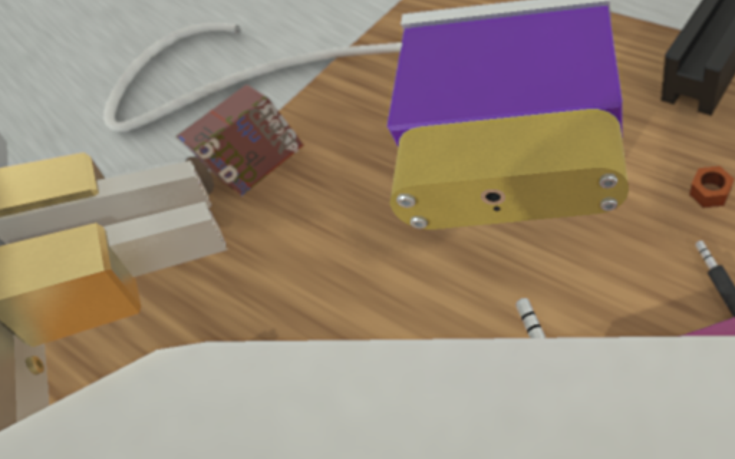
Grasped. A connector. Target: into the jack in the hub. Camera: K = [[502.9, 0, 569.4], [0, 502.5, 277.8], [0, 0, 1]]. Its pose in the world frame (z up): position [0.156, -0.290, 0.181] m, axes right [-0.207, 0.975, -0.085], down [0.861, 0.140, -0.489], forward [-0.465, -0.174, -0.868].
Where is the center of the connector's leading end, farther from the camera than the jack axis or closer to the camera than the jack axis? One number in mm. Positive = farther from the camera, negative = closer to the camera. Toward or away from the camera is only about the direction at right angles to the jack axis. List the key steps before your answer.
Tip at x=521, y=300, jack at x=493, y=196
Gap along the axis ≈ 30.5 mm
Pushed straight in, it lands at x=520, y=201
Its miss has a component of 3.4 px farther from the camera
Scale that way ≈ 2.34 px/mm
Offset = 3.4 / 2.34 = 1.5 mm
Answer: 1.5
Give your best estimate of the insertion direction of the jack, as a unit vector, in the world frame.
[-0.97, -0.26, 0.00]
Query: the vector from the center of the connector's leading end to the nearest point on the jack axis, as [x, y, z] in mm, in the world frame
[1.8, -6.8, 2.9]
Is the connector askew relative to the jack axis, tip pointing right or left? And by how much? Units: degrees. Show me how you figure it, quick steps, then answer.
Tip at x=521, y=300
10 mm back along its center line: x=537, y=336
If it were straight, that would be at x=521, y=339
The difference has a component of 15.7 px right
At about 4.29 px/mm, that's 15.7 / 4.29 = 3.7 mm
Its tail end leans asin(3.7 / 10) = 22° that way, so its tip points left
Answer: 22 degrees left
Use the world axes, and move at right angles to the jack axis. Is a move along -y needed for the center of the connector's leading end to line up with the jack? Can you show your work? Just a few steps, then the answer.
Move right ≈ -7.4 mm, along [-0.25, 0.95, -0.20]
Move farther from the camera ≈ -1.5 mm, along [0.05, -0.19, -0.98]
y: -7.4 × 0.95 + -1.5 × -0.19 = -6.7 mm
Answer: yes
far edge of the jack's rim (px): x=493, y=201
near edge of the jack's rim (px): x=492, y=191
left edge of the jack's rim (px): x=485, y=196
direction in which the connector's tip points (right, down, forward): [-0.41, -0.81, 0.42]
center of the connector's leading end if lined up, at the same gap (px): x=490, y=297
